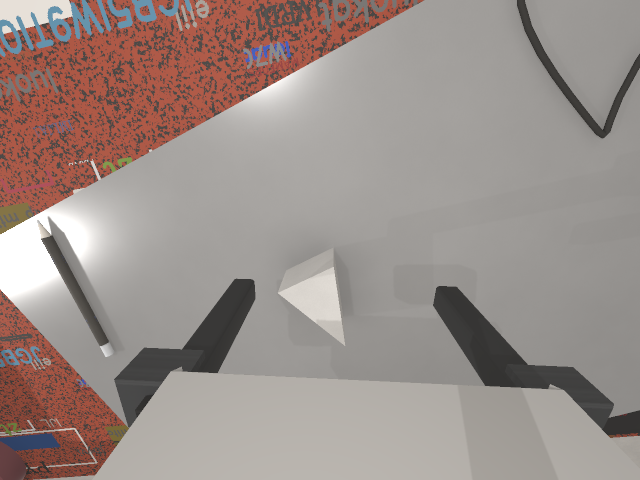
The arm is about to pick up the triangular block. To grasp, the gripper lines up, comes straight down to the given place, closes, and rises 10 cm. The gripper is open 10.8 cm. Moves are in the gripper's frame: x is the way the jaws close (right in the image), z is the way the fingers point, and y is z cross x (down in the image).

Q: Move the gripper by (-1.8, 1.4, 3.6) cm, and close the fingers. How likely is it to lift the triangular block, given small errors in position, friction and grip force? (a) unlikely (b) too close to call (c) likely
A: c

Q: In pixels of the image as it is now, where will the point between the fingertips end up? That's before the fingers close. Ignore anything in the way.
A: (316, 283)

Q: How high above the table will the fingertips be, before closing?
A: 1.4 cm

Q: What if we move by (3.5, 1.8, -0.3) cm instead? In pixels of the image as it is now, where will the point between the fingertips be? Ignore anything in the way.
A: (398, 323)
